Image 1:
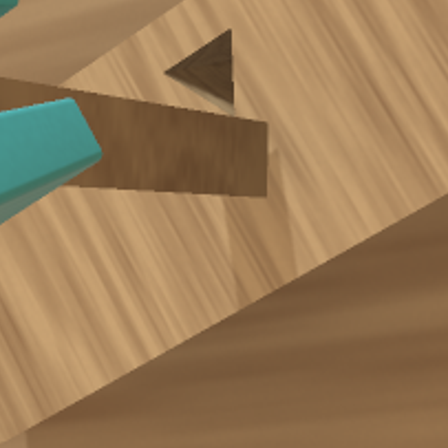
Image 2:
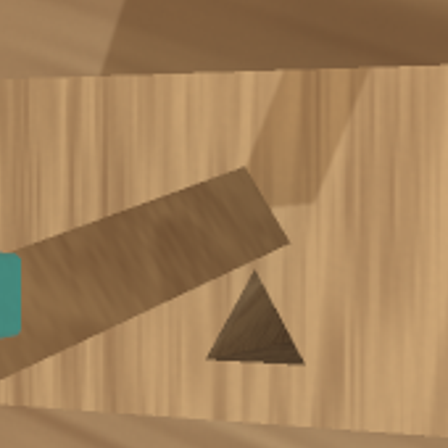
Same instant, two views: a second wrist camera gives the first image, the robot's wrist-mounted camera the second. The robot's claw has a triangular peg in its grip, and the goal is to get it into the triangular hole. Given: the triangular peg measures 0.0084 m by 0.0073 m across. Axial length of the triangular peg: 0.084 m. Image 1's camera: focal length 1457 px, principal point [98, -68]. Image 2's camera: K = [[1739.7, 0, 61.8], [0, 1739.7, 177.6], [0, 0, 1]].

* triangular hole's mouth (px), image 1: [209, 72]
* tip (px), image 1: [247, 159]
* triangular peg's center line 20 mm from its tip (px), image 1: [167, 150]
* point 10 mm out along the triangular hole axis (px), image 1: [172, 80]
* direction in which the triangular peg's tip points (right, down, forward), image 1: [0.50, 0.18, 0.85]
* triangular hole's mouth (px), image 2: [254, 331]
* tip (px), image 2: [248, 216]
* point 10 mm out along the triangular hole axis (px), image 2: [211, 339]
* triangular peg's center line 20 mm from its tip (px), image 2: [144, 260]
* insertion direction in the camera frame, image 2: [0.48, 0.00, 0.88]
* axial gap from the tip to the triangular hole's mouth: 2 mm
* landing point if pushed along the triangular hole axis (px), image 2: [257, 216]
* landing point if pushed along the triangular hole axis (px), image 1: [255, 156]

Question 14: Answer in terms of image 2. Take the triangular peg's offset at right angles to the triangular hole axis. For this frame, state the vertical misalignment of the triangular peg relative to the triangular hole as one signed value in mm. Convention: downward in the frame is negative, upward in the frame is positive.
+11 mm

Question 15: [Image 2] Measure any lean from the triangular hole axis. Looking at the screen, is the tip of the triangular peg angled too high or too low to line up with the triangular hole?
Too high

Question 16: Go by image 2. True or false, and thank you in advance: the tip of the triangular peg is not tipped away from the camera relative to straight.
True

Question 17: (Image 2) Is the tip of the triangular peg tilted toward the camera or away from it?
toward

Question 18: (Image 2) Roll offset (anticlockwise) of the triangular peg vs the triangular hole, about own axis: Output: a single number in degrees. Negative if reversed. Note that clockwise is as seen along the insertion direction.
0

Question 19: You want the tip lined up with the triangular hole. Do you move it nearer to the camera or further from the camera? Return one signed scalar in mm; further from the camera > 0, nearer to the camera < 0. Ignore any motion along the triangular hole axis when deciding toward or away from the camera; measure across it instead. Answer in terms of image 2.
2

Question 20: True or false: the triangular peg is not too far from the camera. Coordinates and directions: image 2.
True
